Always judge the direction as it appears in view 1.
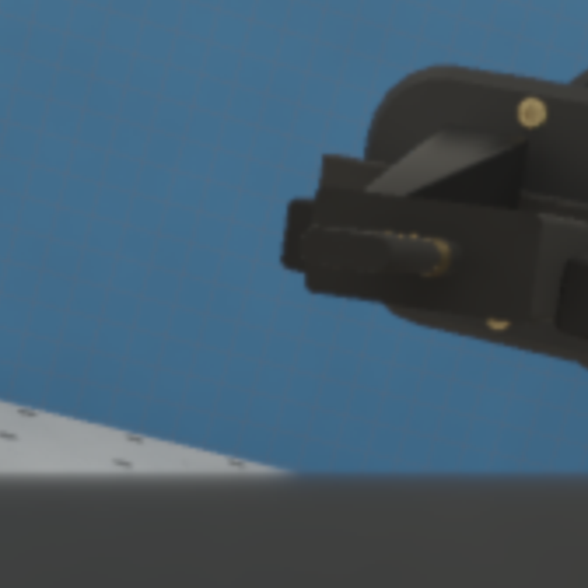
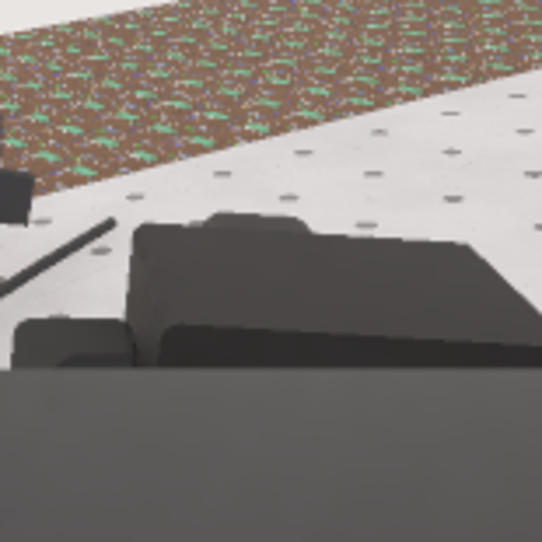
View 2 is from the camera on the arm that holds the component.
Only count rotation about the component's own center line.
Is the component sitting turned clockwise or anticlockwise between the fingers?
Anticlockwise
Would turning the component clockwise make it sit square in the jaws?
Yes
